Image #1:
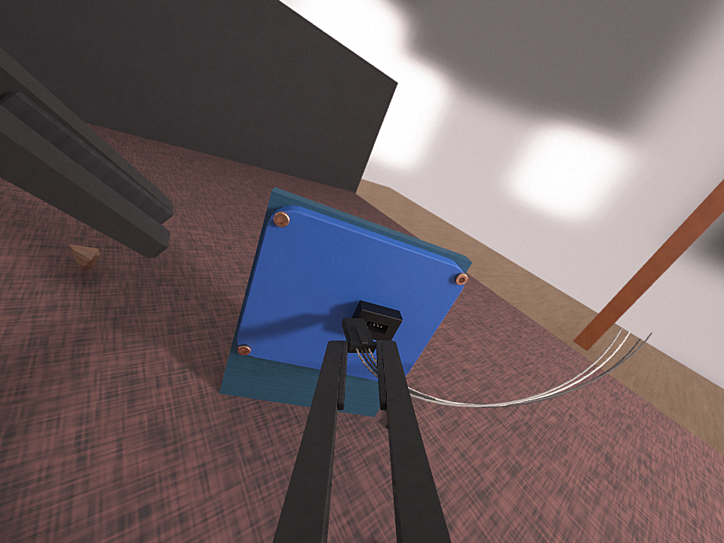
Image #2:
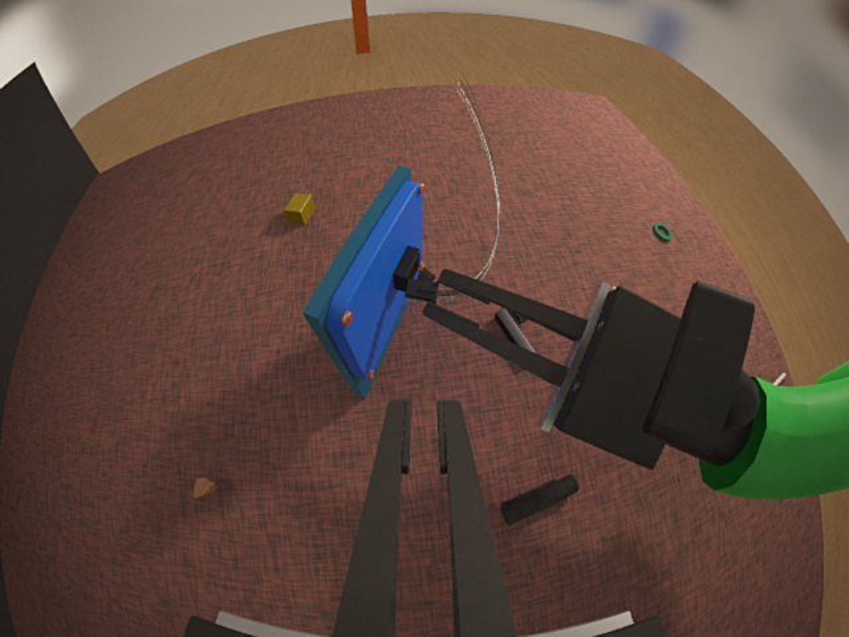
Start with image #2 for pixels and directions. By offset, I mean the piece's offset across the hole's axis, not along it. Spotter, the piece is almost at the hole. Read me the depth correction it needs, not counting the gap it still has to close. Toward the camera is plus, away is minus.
-8.2 mm

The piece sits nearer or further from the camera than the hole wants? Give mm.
Nearer, 8.2 mm.

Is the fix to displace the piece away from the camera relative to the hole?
Yes

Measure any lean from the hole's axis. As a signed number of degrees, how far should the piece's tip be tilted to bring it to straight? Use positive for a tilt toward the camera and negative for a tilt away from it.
-6°

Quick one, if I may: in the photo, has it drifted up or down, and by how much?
Down, 11.0 mm

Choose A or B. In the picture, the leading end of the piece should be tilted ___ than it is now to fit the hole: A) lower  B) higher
B

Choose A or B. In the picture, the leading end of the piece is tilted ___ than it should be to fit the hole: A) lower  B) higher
A

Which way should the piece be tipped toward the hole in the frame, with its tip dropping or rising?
rising
